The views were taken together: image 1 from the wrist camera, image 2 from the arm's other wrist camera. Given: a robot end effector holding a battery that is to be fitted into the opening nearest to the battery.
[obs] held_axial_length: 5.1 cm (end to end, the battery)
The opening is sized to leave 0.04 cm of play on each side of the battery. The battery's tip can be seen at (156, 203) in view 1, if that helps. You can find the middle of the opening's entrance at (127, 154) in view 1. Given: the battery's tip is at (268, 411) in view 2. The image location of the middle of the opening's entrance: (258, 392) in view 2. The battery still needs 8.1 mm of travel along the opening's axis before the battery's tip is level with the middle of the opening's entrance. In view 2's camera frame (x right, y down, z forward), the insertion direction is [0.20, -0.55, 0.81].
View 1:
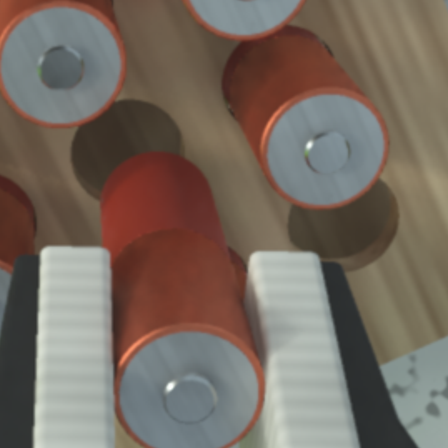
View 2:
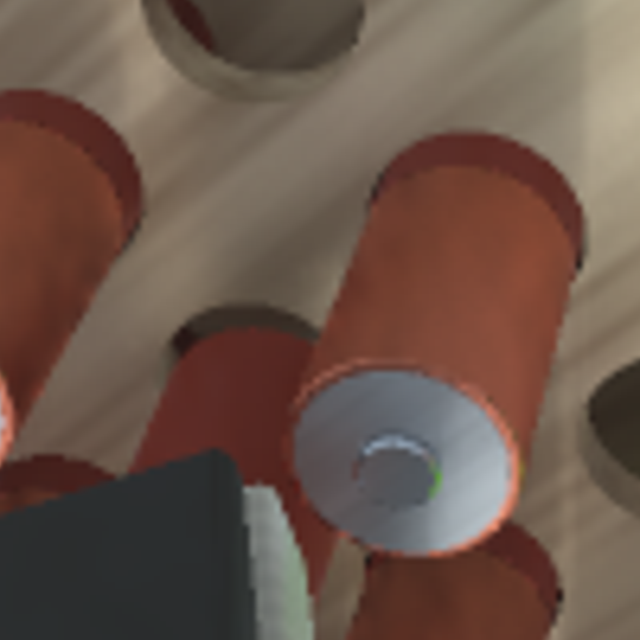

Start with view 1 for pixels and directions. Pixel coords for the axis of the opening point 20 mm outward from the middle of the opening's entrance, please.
(140, 209)
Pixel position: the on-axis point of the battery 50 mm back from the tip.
(188, 394)
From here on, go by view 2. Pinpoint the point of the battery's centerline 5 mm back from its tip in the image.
(251, 455)
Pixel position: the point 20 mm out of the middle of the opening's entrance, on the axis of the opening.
(187, 559)
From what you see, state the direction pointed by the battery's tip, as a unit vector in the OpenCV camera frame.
[0.19, -0.58, 0.79]
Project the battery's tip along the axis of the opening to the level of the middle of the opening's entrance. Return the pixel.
(294, 348)
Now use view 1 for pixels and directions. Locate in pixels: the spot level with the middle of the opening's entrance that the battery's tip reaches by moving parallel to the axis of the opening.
(150, 181)
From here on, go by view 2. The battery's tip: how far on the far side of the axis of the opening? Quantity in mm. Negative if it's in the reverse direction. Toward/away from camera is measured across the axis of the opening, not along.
-4.8
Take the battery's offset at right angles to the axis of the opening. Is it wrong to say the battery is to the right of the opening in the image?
No
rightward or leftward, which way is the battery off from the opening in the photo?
rightward
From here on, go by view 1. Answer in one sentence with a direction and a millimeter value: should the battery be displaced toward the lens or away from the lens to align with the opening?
It should be displaced 4.6 mm toward the lens.
